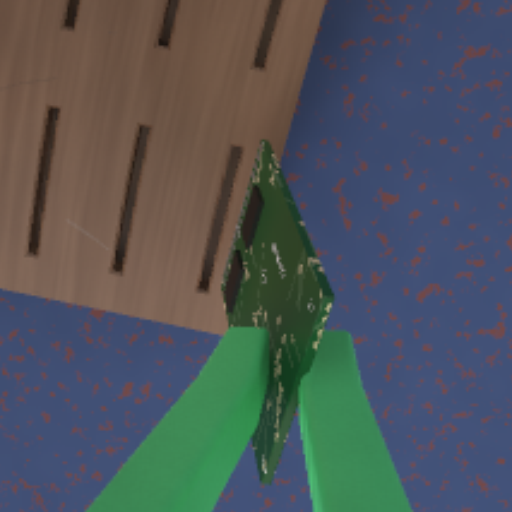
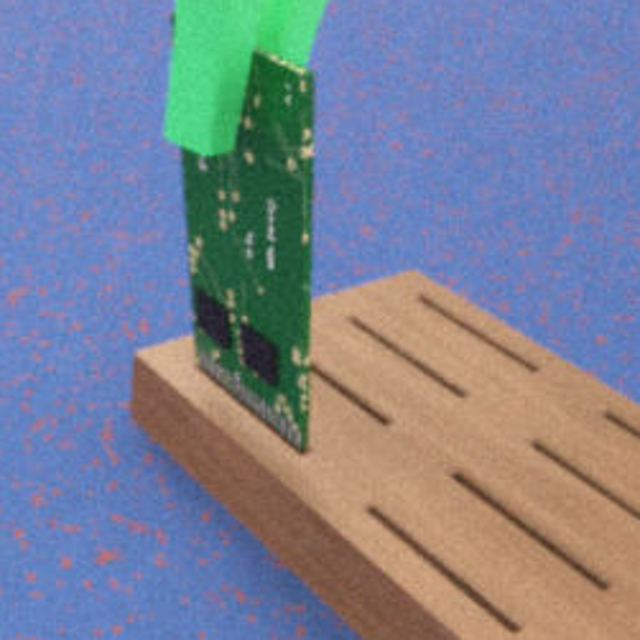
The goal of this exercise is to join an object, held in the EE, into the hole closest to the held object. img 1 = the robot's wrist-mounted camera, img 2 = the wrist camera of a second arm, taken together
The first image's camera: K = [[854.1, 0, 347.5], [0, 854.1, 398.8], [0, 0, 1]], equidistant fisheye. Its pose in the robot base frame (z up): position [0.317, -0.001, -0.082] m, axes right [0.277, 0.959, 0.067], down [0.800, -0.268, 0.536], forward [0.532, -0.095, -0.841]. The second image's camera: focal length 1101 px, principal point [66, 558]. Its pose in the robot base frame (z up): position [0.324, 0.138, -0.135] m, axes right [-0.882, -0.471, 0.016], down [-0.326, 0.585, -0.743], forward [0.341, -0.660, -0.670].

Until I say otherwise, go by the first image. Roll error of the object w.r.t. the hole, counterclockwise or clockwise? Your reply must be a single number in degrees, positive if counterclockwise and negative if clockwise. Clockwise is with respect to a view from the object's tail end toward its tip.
-1.3
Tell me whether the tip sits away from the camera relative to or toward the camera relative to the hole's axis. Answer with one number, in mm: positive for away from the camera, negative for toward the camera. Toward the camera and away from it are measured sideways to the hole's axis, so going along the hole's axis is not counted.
-4.3
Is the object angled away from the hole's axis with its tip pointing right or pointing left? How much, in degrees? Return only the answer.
left, 9.4°
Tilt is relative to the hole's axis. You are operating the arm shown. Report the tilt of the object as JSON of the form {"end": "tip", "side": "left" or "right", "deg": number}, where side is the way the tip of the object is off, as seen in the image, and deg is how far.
{"end": "tip", "side": "left", "deg": 9.4}
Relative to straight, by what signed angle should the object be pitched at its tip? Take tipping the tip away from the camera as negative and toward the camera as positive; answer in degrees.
-2.3°
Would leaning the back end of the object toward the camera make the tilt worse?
No
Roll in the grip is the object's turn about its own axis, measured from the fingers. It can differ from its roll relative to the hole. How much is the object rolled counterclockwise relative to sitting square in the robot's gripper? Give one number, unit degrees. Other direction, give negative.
-16.7
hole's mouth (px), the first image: [219, 221]
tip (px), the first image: [243, 213]
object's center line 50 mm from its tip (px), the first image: [279, 343]
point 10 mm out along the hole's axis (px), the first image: [215, 238]
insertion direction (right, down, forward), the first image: [-0.07, -0.54, 0.84]
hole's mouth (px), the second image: [249, 405]
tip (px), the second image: [249, 402]
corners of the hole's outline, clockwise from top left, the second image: [195, 364], [203, 361], [310, 450], [301, 453]
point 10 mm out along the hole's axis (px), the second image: [256, 359]
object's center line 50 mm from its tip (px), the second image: [240, 139]
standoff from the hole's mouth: 4.9 mm
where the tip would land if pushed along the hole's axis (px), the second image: [245, 424]
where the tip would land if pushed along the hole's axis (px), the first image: [244, 206]
